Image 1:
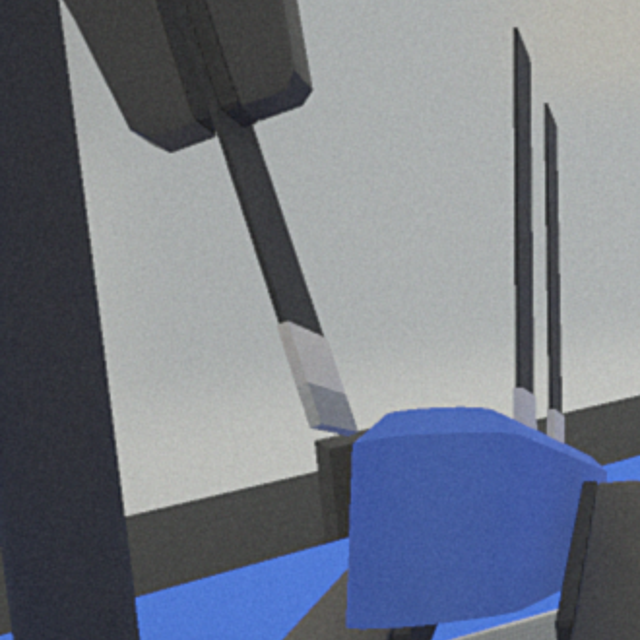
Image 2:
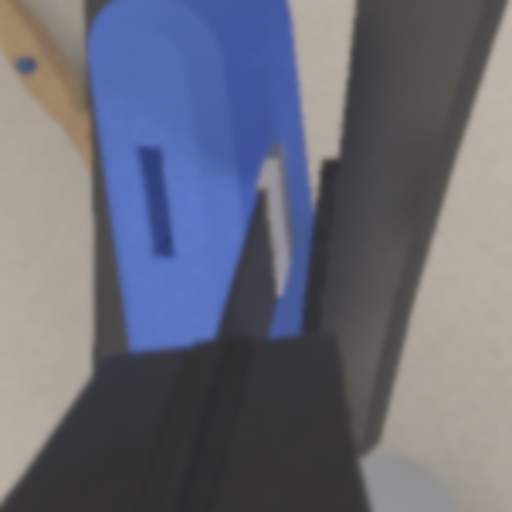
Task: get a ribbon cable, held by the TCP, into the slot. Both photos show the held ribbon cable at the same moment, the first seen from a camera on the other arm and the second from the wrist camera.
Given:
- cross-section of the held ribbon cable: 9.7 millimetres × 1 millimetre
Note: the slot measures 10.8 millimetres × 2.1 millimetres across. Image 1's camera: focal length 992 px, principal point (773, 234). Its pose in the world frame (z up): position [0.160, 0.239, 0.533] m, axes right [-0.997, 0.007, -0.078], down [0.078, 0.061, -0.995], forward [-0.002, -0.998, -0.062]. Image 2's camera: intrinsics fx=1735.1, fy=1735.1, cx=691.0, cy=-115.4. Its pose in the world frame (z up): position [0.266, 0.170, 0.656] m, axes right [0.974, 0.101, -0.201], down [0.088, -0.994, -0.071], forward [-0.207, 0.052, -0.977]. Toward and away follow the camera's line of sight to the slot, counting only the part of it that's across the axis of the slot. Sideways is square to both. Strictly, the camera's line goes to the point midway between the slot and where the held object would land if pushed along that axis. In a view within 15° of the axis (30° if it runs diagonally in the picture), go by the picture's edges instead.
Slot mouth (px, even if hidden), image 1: (479, 425)
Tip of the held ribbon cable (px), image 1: (335, 430)
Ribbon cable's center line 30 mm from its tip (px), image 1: (242, 150)
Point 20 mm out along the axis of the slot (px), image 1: (480, 225)
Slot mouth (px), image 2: (155, 203)
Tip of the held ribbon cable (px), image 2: (282, 193)
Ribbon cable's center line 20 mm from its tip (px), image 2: (253, 300)
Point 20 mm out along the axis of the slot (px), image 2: (25, 312)
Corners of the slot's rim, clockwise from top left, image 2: (137, 147), (158, 148), (173, 259), (152, 257)
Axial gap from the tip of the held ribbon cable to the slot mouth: 0.0 cm
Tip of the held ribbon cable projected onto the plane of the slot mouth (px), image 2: (284, 191)
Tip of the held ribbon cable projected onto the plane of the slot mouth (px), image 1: (335, 434)

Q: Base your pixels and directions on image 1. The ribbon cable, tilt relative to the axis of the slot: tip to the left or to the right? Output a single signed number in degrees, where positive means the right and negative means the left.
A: 19

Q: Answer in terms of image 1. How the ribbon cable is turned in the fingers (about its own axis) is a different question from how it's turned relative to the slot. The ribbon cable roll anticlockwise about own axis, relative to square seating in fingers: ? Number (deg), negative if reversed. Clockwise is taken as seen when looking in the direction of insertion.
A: 0

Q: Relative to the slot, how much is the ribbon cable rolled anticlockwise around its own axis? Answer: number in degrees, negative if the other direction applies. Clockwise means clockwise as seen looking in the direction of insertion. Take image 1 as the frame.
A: 0

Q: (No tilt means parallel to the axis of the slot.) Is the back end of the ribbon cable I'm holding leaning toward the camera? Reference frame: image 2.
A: Yes.

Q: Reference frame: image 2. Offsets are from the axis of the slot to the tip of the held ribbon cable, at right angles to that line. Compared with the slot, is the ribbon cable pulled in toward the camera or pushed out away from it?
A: Pulled in

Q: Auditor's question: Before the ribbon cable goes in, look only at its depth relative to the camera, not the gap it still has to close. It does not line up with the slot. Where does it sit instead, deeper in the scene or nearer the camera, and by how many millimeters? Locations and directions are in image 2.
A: Nearer the camera, 11 mm
